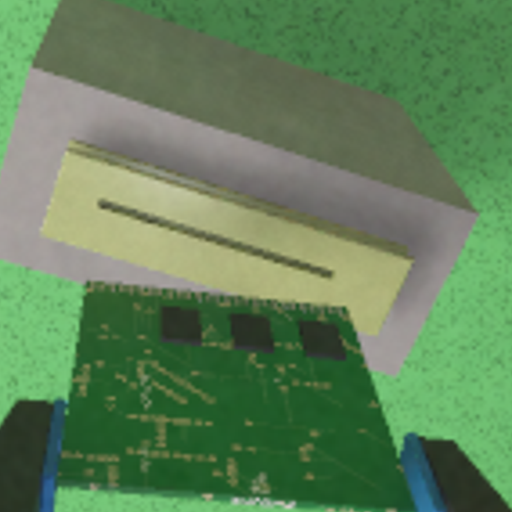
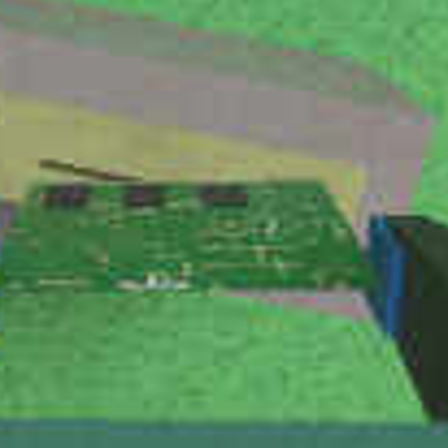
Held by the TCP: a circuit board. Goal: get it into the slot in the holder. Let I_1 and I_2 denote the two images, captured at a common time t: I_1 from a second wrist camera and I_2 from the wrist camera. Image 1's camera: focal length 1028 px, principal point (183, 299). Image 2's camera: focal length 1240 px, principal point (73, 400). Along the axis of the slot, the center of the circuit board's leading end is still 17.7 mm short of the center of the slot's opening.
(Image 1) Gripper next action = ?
Twist the circuit board 12 degrees clockwise, as seen from its back end. Move the circuit board 1.7 mm right and 5.0 mm towards the camera. Then guide it straight in.
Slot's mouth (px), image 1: (218, 240)
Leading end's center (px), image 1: (217, 296)
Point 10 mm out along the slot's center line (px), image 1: (221, 259)
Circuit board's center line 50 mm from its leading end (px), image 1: (231, 432)
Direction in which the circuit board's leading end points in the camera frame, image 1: [-0.02, -0.46, 0.89]
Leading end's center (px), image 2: (176, 184)
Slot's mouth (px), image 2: (172, 190)
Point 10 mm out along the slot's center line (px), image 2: (173, 201)
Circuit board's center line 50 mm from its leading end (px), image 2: (180, 252)
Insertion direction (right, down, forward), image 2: [0.06, -0.38, 0.92]
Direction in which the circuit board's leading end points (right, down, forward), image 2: [0.06, -0.38, 0.92]
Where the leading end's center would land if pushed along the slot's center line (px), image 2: (175, 165)
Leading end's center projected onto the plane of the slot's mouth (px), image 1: (213, 261)
